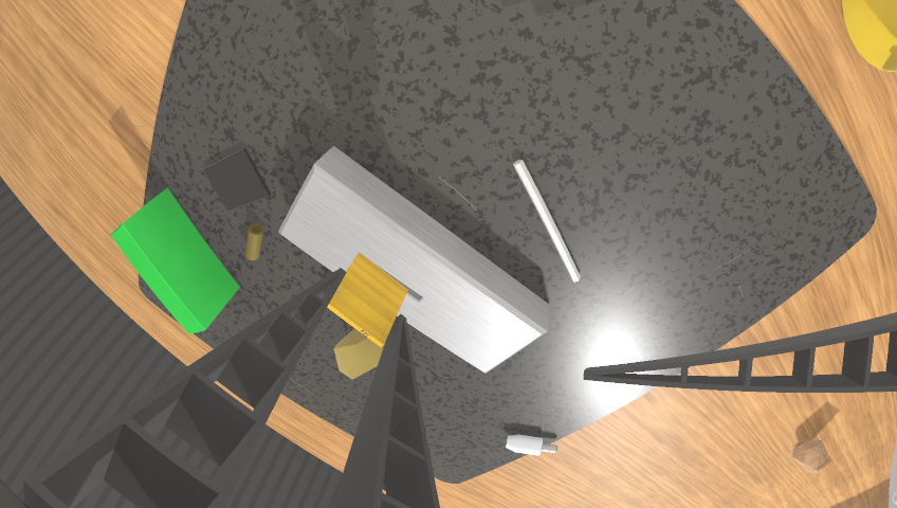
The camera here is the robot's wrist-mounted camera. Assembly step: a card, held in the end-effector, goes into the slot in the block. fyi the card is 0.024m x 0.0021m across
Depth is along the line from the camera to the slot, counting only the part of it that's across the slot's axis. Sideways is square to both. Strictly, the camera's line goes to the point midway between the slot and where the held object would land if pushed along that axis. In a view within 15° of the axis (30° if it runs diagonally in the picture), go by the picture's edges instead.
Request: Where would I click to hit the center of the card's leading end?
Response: [382, 272]

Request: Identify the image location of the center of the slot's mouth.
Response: [397, 283]

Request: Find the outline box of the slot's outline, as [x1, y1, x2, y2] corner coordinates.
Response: [371, 265, 422, 301]

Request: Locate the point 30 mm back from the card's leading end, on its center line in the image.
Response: [355, 321]

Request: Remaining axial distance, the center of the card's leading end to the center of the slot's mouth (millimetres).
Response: 14 mm

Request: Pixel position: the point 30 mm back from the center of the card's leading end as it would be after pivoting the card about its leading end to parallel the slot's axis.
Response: [354, 326]

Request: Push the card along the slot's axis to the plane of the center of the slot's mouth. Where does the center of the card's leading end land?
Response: [394, 251]

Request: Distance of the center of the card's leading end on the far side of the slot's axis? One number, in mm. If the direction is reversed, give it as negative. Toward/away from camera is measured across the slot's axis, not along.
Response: -15

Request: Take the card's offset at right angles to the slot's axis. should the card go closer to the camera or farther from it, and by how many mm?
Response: farther from the camera, 15 mm

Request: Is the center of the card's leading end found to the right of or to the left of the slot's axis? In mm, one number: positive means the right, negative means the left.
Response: -7

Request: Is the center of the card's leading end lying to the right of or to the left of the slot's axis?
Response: left

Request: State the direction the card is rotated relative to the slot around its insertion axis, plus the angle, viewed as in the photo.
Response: clockwise, 3°

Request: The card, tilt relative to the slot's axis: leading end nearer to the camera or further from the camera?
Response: further

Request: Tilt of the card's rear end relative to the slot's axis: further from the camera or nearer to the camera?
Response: nearer
